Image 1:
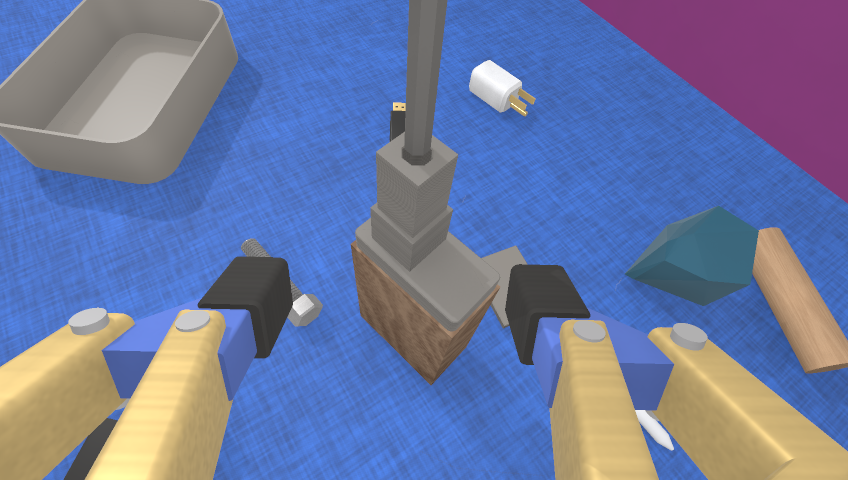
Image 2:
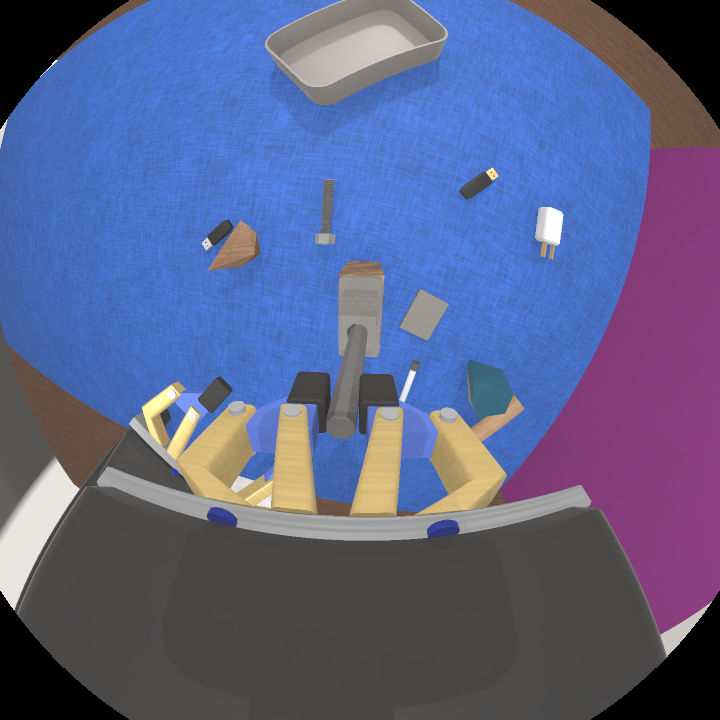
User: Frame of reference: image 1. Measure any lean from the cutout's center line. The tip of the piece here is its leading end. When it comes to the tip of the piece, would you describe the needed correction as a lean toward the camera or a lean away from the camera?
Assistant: Toward
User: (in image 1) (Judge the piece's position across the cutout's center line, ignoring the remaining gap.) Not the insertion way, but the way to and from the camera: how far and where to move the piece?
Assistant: 2 mm closer to the camera
